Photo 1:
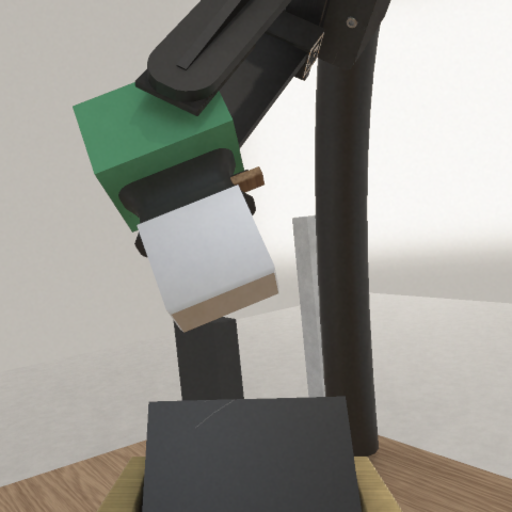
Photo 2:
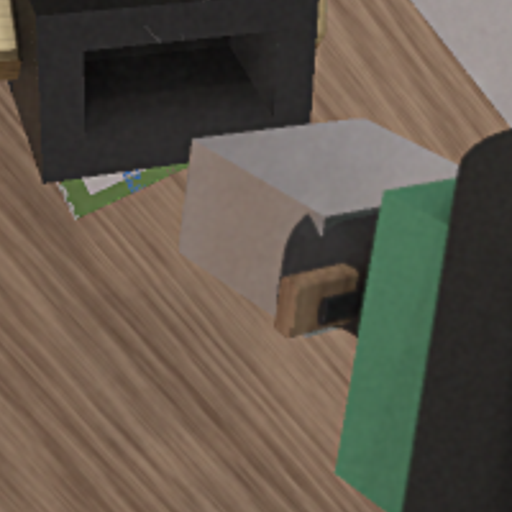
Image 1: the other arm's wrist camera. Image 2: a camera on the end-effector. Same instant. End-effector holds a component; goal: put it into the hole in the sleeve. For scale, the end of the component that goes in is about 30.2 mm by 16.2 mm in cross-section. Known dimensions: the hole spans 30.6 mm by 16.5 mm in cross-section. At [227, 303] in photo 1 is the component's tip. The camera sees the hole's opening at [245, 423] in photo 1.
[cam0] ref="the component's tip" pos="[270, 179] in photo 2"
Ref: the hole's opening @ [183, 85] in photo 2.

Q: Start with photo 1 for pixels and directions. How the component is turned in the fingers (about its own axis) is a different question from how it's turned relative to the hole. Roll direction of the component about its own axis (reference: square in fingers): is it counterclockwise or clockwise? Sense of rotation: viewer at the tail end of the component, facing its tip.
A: clockwise
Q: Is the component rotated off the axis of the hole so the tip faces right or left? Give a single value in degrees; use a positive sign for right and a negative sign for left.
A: 18.7
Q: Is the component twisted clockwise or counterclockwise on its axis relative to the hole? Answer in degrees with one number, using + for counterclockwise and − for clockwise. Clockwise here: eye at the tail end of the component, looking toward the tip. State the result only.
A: -11.0
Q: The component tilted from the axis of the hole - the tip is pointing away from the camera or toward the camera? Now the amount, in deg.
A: 8.3° away
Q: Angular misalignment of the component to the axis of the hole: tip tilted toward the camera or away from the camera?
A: away
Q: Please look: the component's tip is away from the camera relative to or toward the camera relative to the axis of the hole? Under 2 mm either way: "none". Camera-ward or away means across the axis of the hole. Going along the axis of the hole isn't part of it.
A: toward
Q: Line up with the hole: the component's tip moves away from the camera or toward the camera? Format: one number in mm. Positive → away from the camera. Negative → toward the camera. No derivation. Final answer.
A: 2.7
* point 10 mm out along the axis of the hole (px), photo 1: [244, 384]
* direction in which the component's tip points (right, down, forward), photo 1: [0.36, 0.83, -0.43]
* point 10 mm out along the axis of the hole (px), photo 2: [200, 118]
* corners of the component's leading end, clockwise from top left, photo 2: [192, 138], [355, 118], [339, 214], [178, 244]
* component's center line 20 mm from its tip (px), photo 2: [362, 232]
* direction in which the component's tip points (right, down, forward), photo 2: [-0.73, -0.31, 0.61]
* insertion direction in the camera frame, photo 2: [-0.45, -0.49, 0.74]
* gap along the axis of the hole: 32.3 mm
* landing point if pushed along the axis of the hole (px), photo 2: [207, 68]
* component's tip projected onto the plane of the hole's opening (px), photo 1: [230, 419]
